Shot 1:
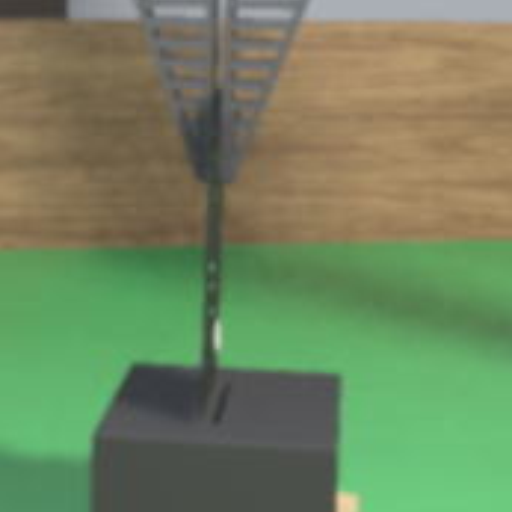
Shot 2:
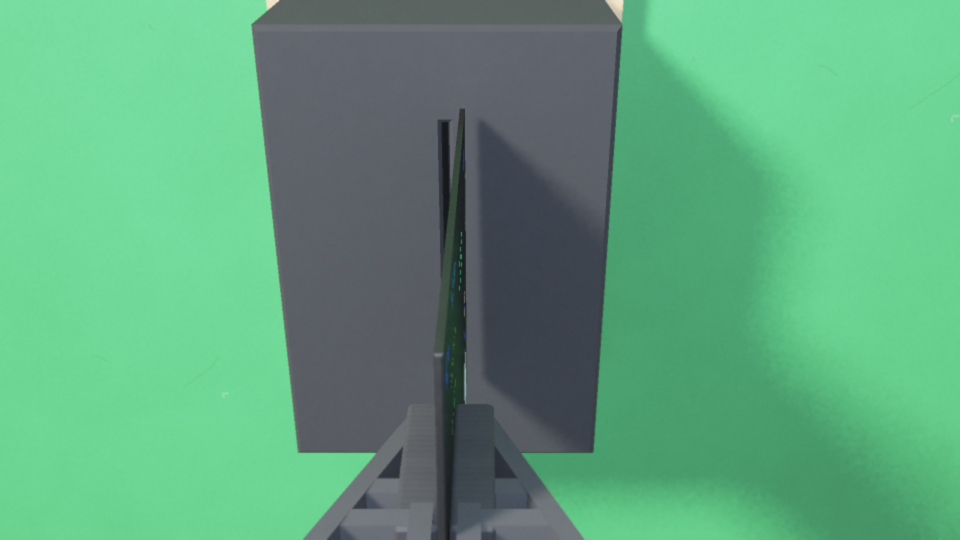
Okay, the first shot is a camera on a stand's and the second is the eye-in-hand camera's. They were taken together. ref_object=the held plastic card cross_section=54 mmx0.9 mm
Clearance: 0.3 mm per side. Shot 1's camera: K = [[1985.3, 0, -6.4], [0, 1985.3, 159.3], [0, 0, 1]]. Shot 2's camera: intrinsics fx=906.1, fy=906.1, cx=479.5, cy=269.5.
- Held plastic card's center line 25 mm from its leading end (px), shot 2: [459, 309]
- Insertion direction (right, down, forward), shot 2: [0.00, -0.44, 0.90]
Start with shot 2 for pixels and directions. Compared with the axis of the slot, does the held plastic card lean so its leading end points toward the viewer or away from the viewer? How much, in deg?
1° away
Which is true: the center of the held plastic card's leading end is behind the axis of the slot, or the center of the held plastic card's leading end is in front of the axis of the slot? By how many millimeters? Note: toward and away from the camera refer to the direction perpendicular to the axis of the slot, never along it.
4.0 mm in front
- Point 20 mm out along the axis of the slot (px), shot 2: [443, 308]
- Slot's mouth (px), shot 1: [220, 401]
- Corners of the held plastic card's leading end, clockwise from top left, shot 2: [459, 115], [464, 115], [466, 365], [462, 364]
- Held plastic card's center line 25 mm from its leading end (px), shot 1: [211, 306]
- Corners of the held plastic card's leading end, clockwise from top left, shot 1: [214, 372], [217, 372], [203, 416], [200, 415]
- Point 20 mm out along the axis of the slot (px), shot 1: [222, 331]
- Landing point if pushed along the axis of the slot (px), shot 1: [208, 403]
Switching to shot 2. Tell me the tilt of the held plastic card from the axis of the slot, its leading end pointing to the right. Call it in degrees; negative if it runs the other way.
1
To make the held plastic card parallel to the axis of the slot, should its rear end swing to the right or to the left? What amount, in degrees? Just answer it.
1° right
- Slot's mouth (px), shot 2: [447, 259]
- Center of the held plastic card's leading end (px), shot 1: [208, 393]
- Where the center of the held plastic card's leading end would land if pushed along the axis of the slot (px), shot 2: [463, 241]
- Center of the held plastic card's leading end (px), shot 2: [463, 248]
